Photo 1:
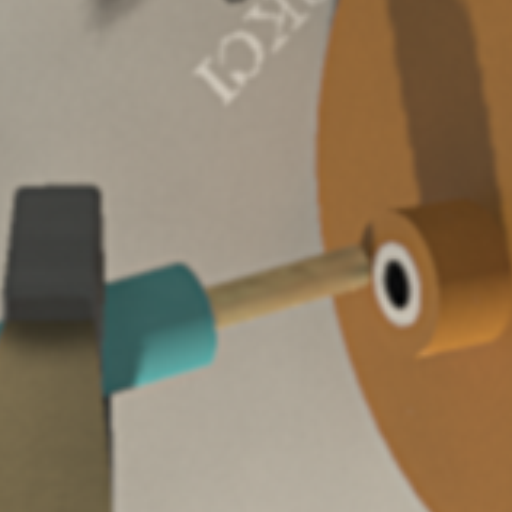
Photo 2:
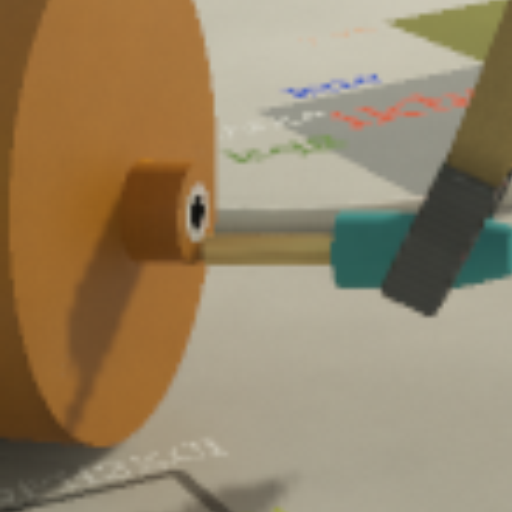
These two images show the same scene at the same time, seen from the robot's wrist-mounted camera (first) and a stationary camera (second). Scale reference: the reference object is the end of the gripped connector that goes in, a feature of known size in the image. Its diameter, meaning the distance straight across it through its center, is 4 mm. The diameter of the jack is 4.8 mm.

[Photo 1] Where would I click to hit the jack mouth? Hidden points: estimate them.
[397, 284]
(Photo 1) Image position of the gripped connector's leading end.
[364, 263]
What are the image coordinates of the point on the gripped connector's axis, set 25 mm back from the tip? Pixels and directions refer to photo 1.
[121, 334]
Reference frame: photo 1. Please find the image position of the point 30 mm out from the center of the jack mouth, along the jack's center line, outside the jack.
[97, 340]
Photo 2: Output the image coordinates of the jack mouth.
[197, 212]
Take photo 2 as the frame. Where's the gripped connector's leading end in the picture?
[202, 250]
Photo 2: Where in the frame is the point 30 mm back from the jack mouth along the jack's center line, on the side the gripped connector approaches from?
[424, 221]
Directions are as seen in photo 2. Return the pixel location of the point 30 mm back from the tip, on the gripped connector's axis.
[434, 250]
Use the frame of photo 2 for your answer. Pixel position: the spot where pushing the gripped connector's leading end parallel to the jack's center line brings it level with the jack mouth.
[200, 250]
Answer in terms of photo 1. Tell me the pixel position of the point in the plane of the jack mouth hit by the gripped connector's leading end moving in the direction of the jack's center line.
[366, 262]
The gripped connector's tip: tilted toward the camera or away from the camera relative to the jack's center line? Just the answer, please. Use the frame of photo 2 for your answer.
toward
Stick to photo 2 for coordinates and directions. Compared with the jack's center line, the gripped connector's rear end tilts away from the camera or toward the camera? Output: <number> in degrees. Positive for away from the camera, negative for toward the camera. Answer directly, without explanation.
6
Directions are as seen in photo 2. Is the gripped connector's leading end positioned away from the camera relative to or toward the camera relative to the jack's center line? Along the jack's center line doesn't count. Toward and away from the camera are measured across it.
away
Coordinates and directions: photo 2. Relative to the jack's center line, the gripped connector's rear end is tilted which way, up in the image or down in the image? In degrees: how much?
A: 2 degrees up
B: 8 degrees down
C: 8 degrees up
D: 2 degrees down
A
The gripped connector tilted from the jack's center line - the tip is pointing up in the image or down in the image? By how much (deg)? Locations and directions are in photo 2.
down, 2 degrees
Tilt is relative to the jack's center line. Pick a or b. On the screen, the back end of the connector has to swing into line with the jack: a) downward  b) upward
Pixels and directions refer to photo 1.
b
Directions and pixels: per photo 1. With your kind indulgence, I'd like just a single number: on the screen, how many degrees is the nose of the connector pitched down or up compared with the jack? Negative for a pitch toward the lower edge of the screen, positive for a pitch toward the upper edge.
+5°
